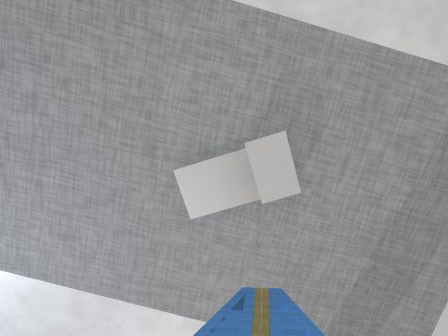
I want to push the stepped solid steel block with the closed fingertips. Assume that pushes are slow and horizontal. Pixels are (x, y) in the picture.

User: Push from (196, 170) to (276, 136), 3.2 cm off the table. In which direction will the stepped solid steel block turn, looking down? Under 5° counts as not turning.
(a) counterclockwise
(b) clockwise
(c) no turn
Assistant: b
